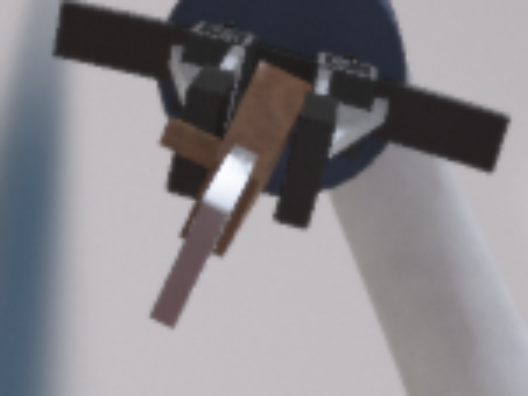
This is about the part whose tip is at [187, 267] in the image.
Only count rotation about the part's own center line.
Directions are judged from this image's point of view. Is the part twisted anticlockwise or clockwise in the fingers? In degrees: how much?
Clockwise, 11°
